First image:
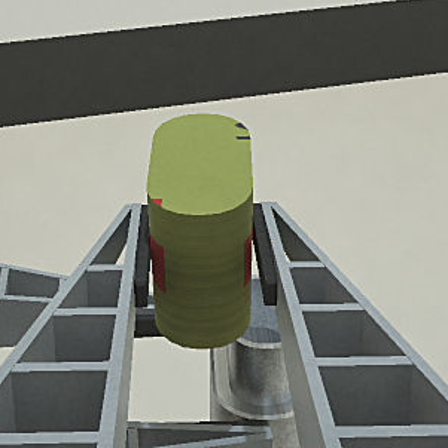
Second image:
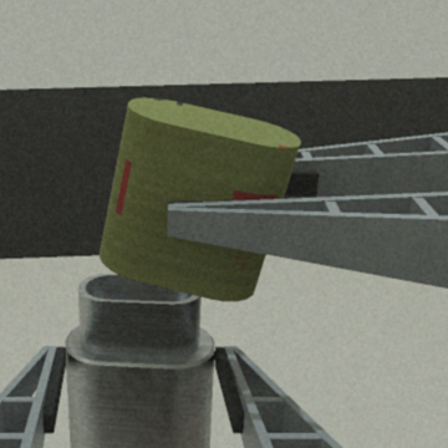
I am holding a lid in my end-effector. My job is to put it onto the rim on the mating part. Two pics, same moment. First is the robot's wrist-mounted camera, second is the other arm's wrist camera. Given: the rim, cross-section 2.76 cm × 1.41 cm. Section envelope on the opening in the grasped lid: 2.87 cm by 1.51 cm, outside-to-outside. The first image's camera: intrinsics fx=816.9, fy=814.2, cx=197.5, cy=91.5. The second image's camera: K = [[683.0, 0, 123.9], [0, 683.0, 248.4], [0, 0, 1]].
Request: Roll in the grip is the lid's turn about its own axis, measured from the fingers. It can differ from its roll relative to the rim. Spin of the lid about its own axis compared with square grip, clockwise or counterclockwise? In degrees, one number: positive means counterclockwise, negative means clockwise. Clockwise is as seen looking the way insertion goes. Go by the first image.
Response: -2.8

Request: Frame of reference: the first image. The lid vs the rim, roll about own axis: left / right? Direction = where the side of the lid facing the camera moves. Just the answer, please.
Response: left

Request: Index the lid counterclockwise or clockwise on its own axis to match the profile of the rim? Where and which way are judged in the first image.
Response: counterclockwise

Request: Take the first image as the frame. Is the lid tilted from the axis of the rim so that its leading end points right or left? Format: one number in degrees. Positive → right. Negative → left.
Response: +0.4

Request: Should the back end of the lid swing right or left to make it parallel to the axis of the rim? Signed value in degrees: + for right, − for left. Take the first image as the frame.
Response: +0.4

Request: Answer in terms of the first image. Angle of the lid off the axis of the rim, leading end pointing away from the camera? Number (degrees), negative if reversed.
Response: +11.5

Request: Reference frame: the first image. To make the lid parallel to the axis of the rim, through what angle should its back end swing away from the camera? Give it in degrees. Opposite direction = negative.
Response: +11.5

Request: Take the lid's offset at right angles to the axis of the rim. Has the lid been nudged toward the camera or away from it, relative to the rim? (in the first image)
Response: Toward it

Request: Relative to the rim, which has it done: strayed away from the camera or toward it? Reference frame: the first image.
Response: toward

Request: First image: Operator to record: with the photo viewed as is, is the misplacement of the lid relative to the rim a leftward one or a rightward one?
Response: Leftward

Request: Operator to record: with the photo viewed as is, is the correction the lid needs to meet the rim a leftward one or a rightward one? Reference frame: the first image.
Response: Rightward
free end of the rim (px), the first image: (261,308)
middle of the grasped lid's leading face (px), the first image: (203,288)
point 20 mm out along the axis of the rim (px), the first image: (263,223)
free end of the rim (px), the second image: (139,287)
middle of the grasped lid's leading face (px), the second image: (176,270)
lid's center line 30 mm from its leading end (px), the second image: (213,125)
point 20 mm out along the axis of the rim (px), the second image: (139,203)
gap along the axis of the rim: 10.4 mm
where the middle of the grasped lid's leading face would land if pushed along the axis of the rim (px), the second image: (175,316)
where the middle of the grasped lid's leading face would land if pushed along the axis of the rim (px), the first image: (203,333)

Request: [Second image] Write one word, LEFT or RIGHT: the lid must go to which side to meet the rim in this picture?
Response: LEFT

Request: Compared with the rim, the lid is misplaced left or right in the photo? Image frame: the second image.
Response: Right
